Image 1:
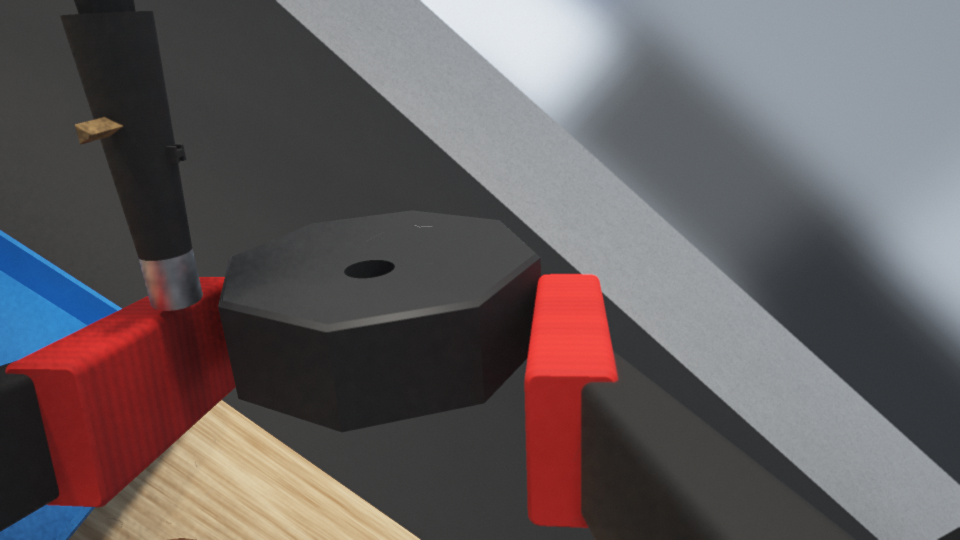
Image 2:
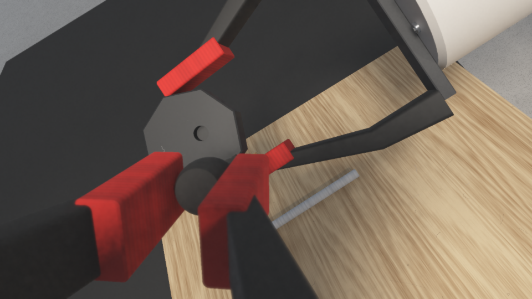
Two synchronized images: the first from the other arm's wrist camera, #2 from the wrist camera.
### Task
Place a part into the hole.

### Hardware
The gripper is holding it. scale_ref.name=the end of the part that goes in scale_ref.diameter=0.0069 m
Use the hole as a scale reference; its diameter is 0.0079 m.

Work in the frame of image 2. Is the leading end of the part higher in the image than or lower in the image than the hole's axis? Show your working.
Tip at (248, 161), hole at (201, 133)
Gap along the axis ≈ 0.2 mm
Pushed straight in, it lands at (248, 161)
Its miss has a component of 27.4 px down in the image
Scale that way ≈ 2.01 px/mm
Offset = 27.4 / 2.01 = 13.6 mm
Final answer: lower
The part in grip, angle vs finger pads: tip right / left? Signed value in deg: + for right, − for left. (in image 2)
0
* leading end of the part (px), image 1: (177, 301)
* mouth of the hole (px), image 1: (369, 268)
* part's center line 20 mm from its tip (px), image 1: (144, 163)
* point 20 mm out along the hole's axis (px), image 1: (353, 140)
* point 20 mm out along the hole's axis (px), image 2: (187, 134)
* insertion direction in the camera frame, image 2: [0.12, -0.07, 0.99]
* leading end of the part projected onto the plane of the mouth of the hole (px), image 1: (177, 302)
